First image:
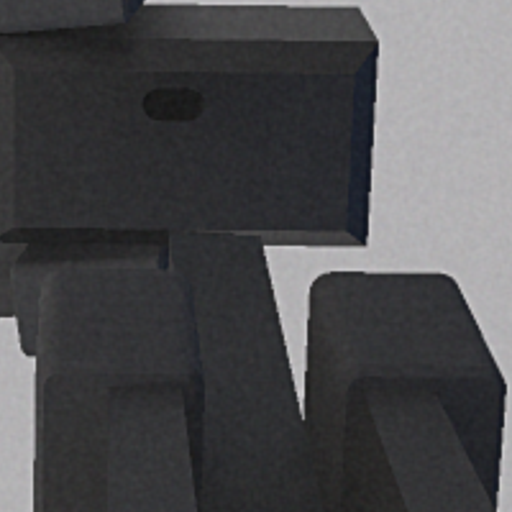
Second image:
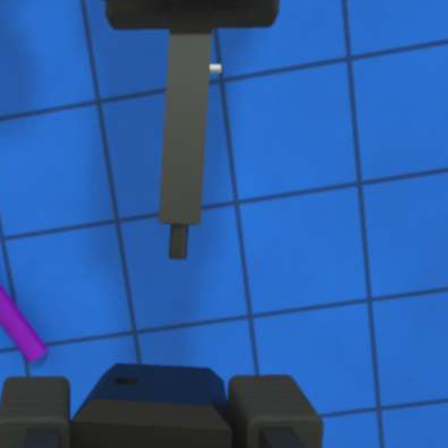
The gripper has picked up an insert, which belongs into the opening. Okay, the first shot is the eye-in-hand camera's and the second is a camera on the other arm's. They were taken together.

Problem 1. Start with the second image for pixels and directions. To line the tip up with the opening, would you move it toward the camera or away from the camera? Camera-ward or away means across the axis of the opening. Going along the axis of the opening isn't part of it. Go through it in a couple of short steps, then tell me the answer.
The second image: tip at (177, 258), opening at (126, 380)
The first image: tip at (210, 244), opening at (173, 104)
Let g be the gap along the axis, d the offset away from the second image's camera, and s the offset to the right in the second image
s ≈ 6.8 mm
In the second image it looks 18.0 mm out along the axis: 0.98 g + 0.17 d = 18.0
In the first image it looks 1.3 mm across the axis (right is positive): 0.99 d - 0.11 s = 1.3
Solving: g = 18.0 mm, d = 2.1 mm
Answer: Toward

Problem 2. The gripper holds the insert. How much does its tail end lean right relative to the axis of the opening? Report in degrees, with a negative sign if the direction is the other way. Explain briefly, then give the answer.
Tip at (177, 258)
30 mm back along its center line: (190, 49)
If it were straight, that would be at (184, 49)
The difference has a component of 5.6 px right
At about 7.08 px/mm, that's 5.6 / 7.08 = 0.8 mm
Its tail end leans asin(0.8 / 30) = 2° that way, so its tip points left
Answer: 2
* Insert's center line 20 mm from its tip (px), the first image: (226, 349)
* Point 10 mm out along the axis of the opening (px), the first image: (178, 138)
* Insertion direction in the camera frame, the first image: [-0.01, -0.27, 0.96]
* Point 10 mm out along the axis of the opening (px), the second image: (128, 312)
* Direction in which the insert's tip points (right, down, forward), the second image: [-0.05, 1.00, 0.07]
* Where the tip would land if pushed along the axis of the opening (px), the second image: (173, 380)
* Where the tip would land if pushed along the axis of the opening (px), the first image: (198, 175)
